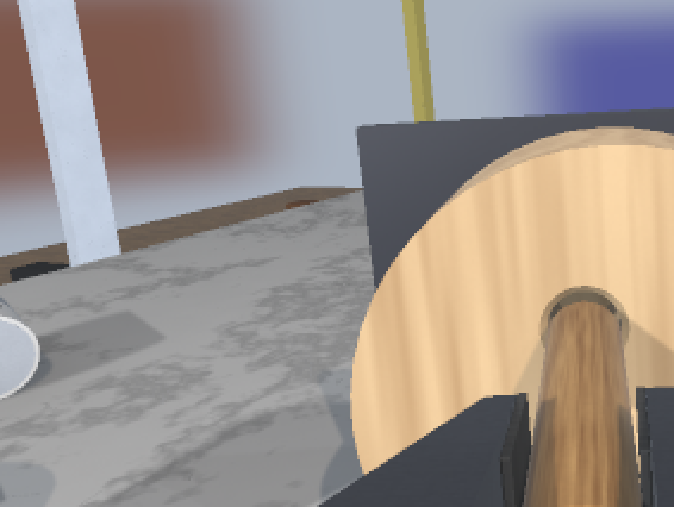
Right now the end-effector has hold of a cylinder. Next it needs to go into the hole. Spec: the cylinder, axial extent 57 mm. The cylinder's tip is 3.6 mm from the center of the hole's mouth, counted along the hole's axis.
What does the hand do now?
It's lined up and straight, so guide it straight in.
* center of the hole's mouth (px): [584, 329]
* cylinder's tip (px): [584, 337]
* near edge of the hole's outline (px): [584, 293]
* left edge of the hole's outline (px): [546, 329]
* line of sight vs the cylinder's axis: 20°
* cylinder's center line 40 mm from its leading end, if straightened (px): [584, 466]
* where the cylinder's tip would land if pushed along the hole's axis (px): [584, 329]
